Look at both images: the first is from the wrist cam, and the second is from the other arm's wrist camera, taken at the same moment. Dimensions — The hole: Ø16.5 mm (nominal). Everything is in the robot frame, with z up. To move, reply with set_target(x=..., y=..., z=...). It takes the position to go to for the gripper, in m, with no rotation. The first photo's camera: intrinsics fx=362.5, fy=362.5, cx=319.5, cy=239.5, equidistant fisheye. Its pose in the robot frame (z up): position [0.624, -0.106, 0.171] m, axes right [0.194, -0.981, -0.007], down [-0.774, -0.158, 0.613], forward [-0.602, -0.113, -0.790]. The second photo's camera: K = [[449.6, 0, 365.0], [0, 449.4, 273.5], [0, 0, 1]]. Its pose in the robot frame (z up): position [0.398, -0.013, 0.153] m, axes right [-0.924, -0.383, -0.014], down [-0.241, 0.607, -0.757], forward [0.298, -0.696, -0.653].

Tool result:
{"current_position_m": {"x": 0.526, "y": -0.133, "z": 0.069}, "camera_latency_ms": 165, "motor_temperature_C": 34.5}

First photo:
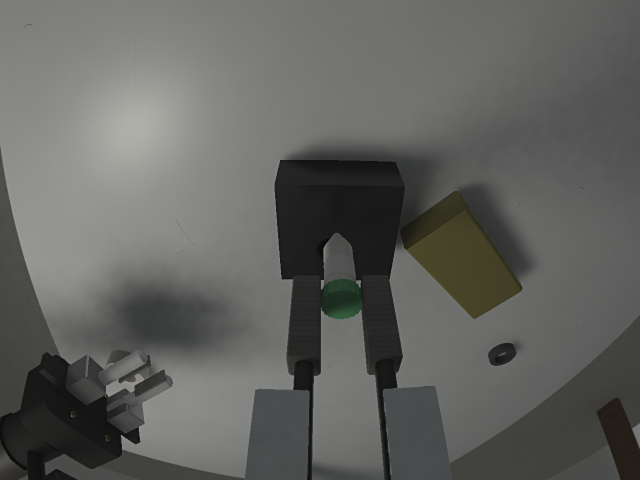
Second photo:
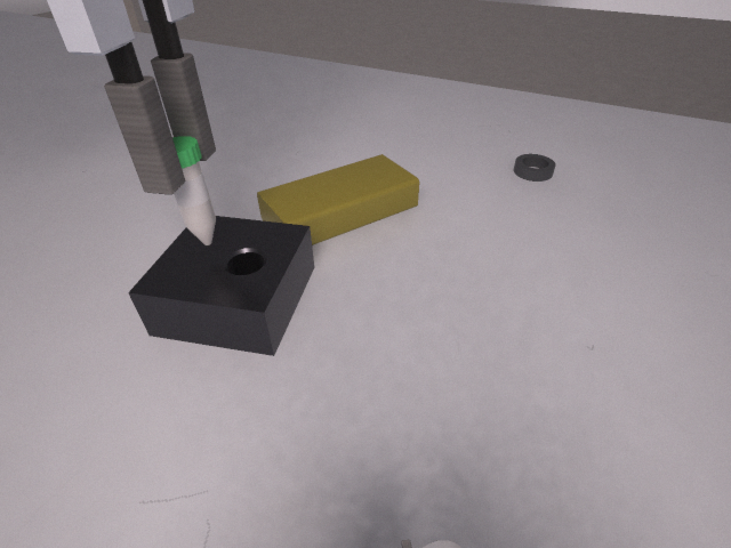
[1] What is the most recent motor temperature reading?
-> 34.5 C
